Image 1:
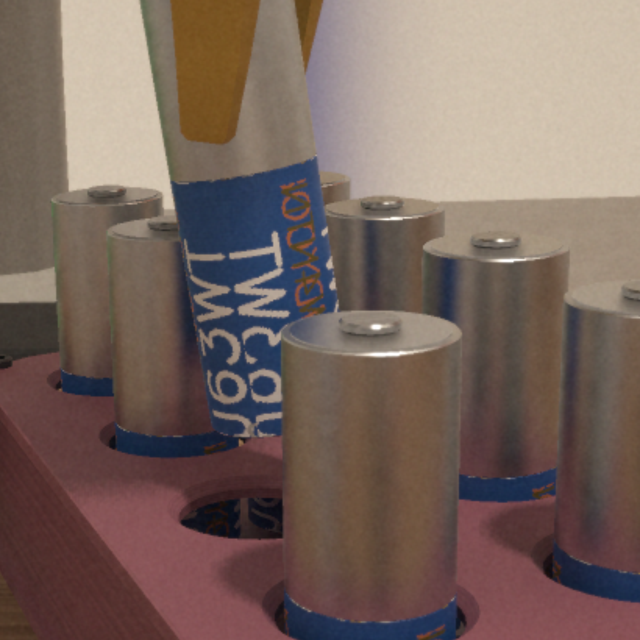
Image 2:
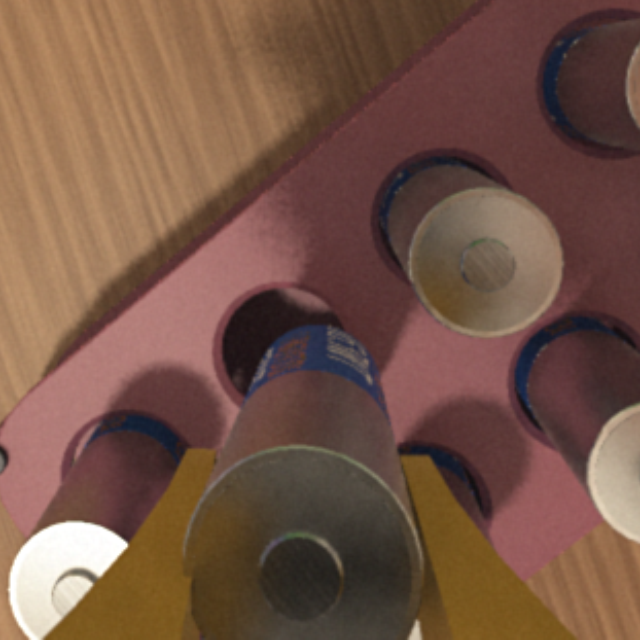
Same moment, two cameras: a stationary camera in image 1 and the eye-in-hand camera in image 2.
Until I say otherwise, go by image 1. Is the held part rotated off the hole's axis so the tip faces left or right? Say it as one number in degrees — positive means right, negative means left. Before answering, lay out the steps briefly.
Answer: Tip at (281, 416)
30 mm back along its center line: (250, 217)
If it were straight, that would be at (279, 215)
The difference has a component of 28.5 px left
At about 7.05 px/mm, that's 28.5 / 7.05 = 4.0 mm
Its back end leans asin(4.0 / 30) = 8° that way, so its tip points right
Answer: 8
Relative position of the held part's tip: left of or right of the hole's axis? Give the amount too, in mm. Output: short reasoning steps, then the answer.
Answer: Tip at (281, 416), hole at (258, 505)
Gap along the axis ≈ 12.1 mm
Pushed straight in, it lands at (283, 493)
Its miss has a component of 25.2 px right
Scale that way ≈ 6.76 px/mm
Offset = 25.2 / 6.76 = 3.7 mm
Answer: right, 3.7 mm
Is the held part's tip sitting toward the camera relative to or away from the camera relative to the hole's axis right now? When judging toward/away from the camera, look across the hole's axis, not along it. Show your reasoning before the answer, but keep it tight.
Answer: Image 1: tip at (281, 416), hole at (258, 505)
Image 2: tip at (318, 387), hole at (284, 353)
Let g be the gap along the axis, d the offset away from image 1's camera, and s the offset to the right in image 1
s ≈ 3.7 mm
In image 1 it looks 13.2 mm out along the axis: 0.93 g + 0.35 d = 13.2
In image 2 it looks 6.3 mm across the axis (right is positive): 0.91 d + 0.41 s = 6.3
Solving: g = 12.2 mm, d = 5.3 mm
Answer: away
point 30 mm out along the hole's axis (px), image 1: (254, 306)
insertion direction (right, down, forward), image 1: [0.04, 0.96, 0.28]
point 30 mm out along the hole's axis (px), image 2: (278, 418)
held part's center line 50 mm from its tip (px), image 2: (308, 491)
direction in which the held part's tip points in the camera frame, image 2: [0.11, 0.09, 0.99]
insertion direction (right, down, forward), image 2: [0.07, -0.05, 1.00]
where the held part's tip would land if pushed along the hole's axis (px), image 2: (317, 363)
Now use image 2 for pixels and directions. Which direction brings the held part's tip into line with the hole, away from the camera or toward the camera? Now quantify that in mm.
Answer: toward, 1.6 mm
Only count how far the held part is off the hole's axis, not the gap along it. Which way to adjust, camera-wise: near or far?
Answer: Near.
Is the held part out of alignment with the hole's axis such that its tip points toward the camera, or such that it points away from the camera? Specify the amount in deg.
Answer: away, 8°
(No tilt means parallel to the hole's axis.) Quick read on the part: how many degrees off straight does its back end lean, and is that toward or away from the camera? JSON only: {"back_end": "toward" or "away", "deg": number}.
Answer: {"back_end": "toward", "deg": 8}
